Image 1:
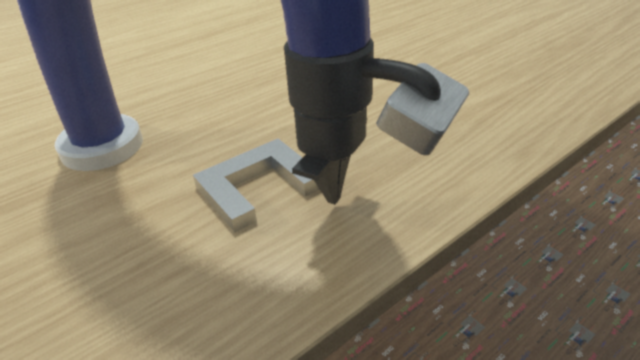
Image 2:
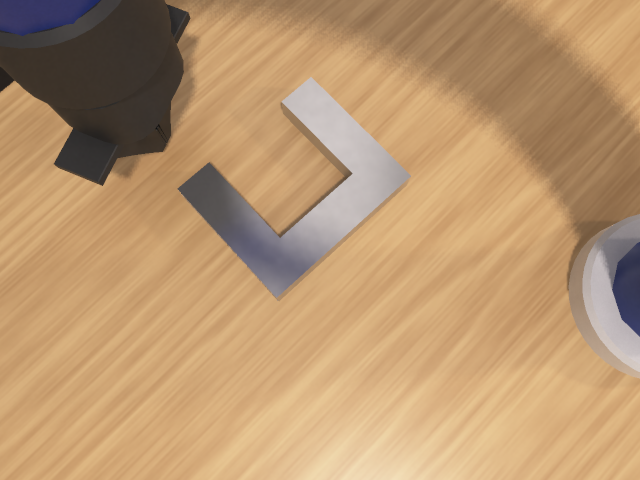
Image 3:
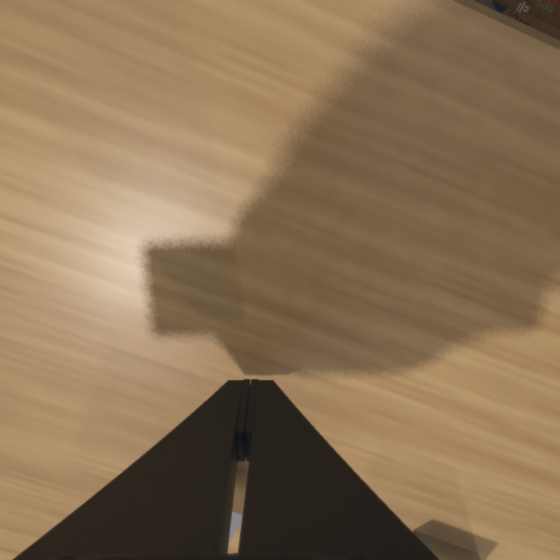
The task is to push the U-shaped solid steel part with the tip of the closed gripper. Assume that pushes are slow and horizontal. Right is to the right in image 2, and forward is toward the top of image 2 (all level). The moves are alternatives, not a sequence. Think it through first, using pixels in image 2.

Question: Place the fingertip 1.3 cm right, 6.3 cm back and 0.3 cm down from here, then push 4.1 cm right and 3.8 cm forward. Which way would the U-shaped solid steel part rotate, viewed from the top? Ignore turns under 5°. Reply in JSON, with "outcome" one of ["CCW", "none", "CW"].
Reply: Center of mass: [303, 196]
Path: [178, 249] to [253, 184]
Looking along the push, its line passes 2.5 cm left of the center of mass.
Pushing on the left turns it clockwise.
Answer: {"outcome": "CW"}

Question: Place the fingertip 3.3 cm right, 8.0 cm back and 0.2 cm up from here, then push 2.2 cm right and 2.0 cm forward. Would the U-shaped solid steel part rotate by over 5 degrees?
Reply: Center of mass: [303, 196]
Path: [212, 278] to [253, 242]
Looking along the push, its line passes 0.2 cm right of the center of mass.
That leaves almost no lever to turn it.
Answer: No.

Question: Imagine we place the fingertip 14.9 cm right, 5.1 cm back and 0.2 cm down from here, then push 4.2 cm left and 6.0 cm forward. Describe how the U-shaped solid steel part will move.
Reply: Center of mass: [303, 196]
Path: [422, 228] to [346, 128]
Looking along the push, its line passes 4.4 cm right of the center of mass.
Pushing on the right turns it counterclockwise.
Answer: It slides, and turns counterclockwise by about 35° (seen from above).

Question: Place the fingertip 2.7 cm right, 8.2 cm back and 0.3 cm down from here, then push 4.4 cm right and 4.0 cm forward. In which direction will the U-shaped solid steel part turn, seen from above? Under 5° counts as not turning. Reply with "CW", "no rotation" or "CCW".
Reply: Center of mass: [303, 196]
Path: [203, 283] to [284, 214]
The line of the push goes through the center of mass.
That leaves almost no lever to turn it.
Answer: no rotation
